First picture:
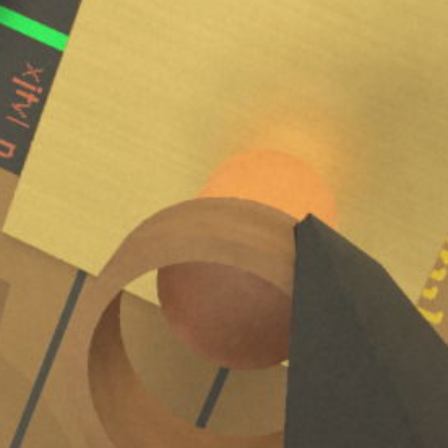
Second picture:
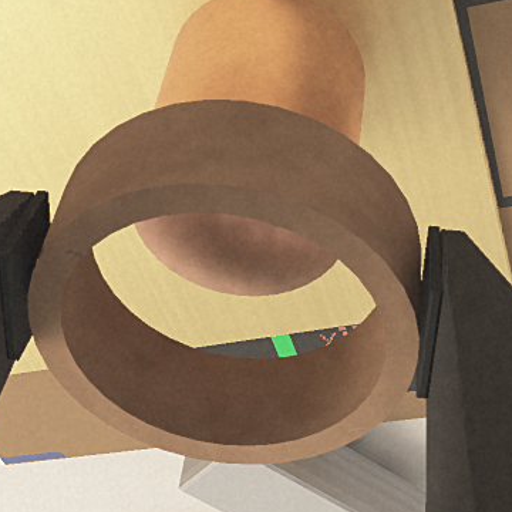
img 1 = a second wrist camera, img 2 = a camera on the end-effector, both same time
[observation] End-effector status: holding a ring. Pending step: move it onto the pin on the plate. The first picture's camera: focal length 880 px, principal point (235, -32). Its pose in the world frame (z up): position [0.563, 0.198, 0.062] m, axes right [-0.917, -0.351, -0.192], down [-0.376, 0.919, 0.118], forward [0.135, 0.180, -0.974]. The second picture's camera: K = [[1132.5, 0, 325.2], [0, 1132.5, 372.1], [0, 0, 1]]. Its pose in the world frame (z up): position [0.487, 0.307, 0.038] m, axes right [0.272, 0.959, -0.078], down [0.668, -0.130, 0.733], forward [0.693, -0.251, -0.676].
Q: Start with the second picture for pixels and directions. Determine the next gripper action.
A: It's lined up and straight, so push it straight on.
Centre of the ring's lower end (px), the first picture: (230, 328)
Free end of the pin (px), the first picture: (238, 290)
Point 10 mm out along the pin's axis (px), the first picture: (224, 323)
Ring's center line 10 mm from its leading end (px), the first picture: (215, 368)
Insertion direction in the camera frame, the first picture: [0.19, -0.12, 0.97]
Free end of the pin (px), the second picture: (240, 214)
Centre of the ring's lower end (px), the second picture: (240, 253)
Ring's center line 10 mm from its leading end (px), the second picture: (227, 316)
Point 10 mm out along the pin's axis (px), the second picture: (228, 273)
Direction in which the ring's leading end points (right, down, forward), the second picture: [0.08, -0.73, 0.68]
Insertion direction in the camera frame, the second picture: [0.08, -0.73, 0.68]
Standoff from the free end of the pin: 8 mm
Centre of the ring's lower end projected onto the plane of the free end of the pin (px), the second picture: (249, 206)
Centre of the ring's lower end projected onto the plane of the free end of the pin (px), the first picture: (240, 301)
